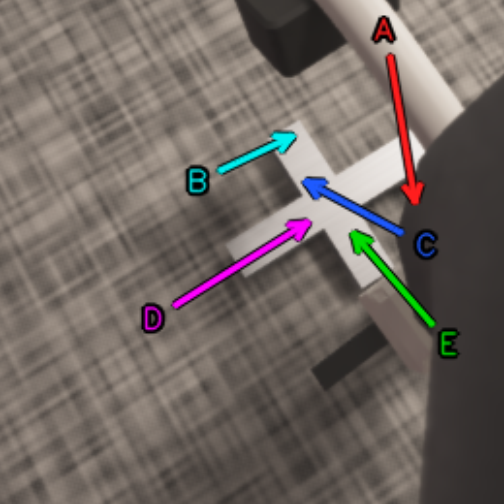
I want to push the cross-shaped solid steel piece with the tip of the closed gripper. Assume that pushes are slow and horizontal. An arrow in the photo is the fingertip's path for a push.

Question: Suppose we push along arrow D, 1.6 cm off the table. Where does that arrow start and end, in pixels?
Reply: From [175, 304] to [306, 223]

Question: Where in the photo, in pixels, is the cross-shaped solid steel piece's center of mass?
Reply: [328, 205]

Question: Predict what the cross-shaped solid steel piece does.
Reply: It slides along with almost no turn.
